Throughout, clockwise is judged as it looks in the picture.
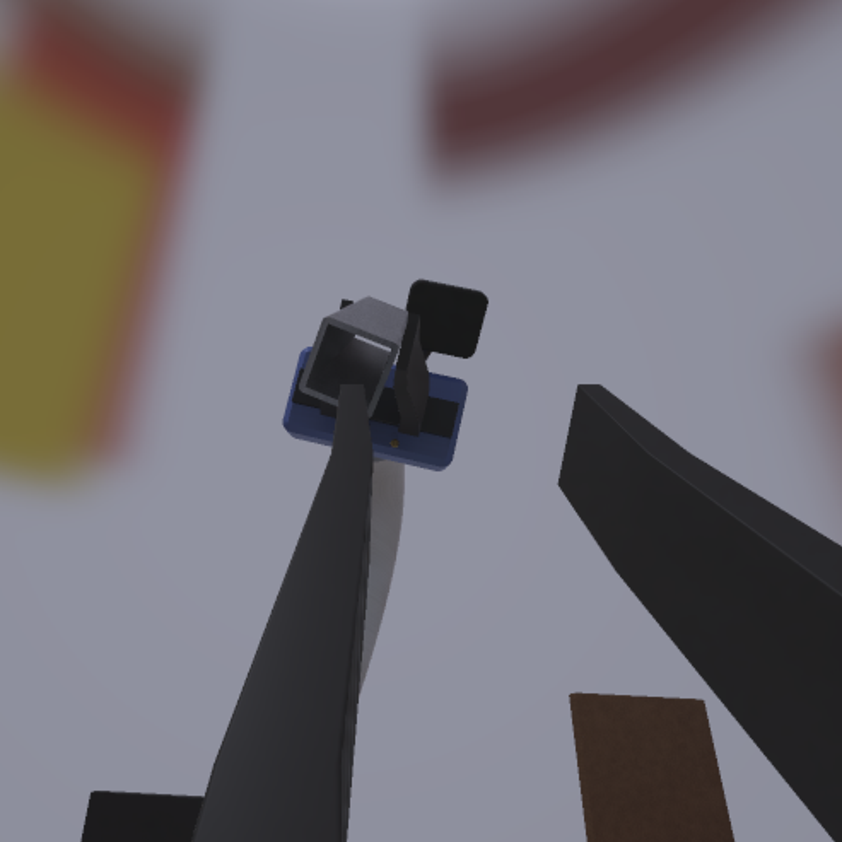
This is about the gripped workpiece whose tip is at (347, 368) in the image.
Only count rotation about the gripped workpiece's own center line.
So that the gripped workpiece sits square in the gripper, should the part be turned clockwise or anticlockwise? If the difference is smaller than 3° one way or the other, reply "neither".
anticlockwise
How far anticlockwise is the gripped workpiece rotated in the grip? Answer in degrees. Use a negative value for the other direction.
-10
